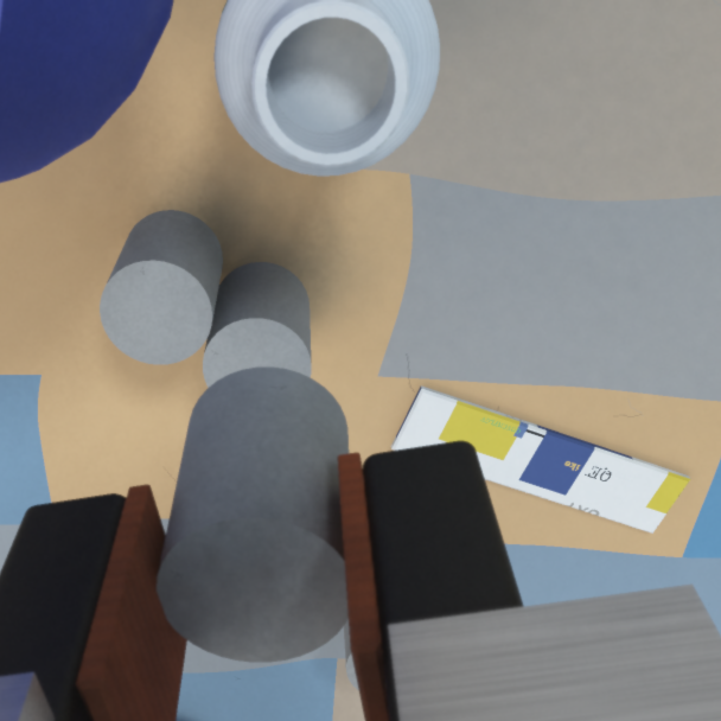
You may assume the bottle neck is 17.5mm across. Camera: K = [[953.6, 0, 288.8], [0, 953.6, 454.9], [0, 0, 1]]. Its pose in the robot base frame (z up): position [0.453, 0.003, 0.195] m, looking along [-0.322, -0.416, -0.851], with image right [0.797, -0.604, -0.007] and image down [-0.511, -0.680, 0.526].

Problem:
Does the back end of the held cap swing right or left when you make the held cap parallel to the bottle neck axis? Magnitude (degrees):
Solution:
Right, 1.2°

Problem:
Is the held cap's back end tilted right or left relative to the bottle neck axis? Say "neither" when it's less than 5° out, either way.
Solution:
neither

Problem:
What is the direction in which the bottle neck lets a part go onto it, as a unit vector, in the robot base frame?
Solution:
[0.00, 0.00, -1.00]

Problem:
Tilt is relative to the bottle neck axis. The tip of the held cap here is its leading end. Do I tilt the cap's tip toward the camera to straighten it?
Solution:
No.

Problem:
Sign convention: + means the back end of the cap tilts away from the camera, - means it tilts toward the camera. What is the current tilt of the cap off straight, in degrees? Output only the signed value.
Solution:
+3.9

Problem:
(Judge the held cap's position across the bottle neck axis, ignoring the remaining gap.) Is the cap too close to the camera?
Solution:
No.

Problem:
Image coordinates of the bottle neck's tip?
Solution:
[330, 87]

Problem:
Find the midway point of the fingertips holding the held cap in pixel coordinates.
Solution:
[260, 538]

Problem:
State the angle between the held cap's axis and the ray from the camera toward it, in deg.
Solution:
34.5°

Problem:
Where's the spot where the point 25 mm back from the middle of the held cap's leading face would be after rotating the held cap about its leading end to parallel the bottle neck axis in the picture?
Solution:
[262, 551]

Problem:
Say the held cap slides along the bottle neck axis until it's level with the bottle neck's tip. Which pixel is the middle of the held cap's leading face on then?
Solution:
[268, 424]
